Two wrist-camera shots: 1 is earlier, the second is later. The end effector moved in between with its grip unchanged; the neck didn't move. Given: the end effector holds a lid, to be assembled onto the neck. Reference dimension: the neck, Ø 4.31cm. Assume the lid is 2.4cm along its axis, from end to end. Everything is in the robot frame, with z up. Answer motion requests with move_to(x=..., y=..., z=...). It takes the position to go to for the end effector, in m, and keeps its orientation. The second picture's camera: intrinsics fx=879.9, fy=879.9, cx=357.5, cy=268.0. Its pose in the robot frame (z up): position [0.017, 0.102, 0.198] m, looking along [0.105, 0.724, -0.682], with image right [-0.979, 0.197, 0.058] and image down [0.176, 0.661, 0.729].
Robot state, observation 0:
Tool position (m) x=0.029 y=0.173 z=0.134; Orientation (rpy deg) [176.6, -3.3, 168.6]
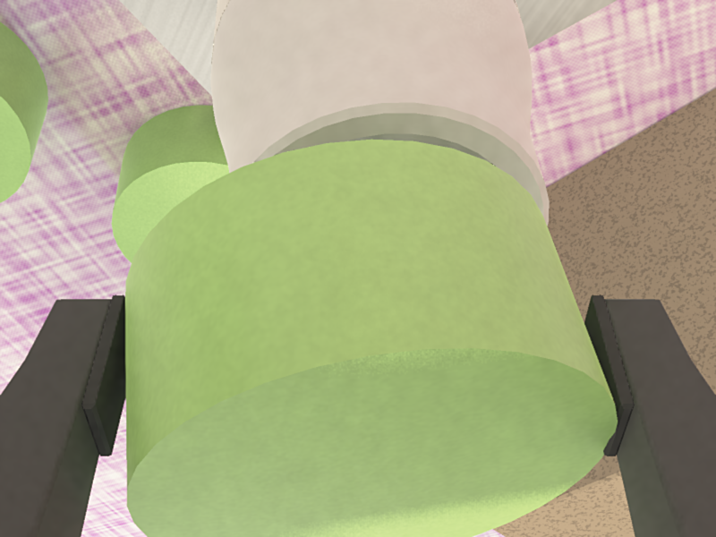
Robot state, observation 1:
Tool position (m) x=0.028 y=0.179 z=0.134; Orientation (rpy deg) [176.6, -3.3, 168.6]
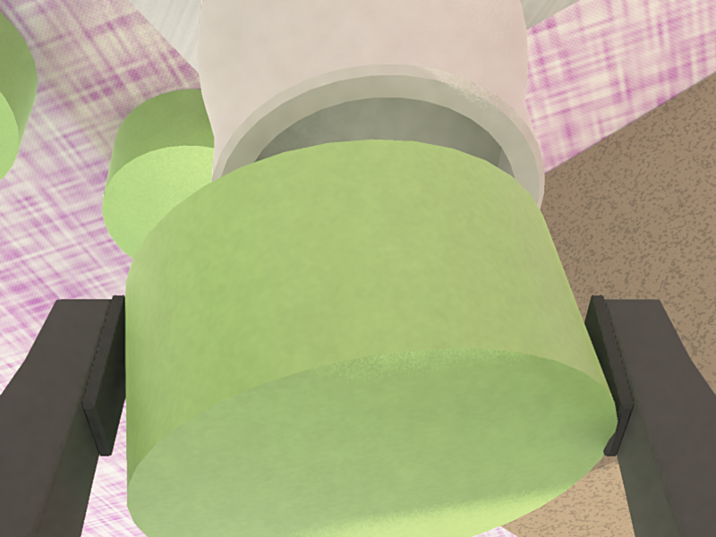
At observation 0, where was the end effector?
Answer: x=0.029 y=0.173 z=0.134

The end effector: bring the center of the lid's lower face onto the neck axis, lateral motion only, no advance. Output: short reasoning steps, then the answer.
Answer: Now at x=0.028 y=0.179 z=0.134
Move by x=-0.005 y=0.001 z=0.000
x: 0.028 - 0.005 = 0.023
y: 0.179 + 0.001 = 0.180
z: 0.134 + 0.000 = 0.134
Answer: move_to(x=0.023, y=0.180, z=0.134)
